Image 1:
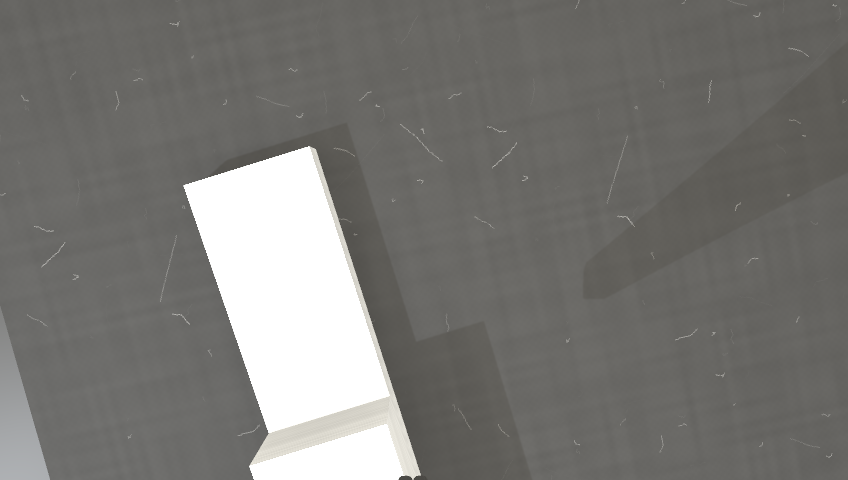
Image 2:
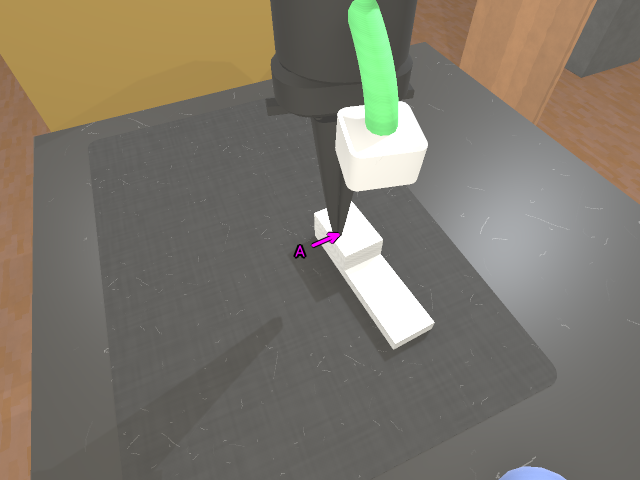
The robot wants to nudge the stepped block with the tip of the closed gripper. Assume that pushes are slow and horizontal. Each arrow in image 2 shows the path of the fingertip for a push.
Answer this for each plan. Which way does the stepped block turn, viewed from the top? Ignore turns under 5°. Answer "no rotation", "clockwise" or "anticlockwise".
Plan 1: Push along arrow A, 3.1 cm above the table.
clockwise
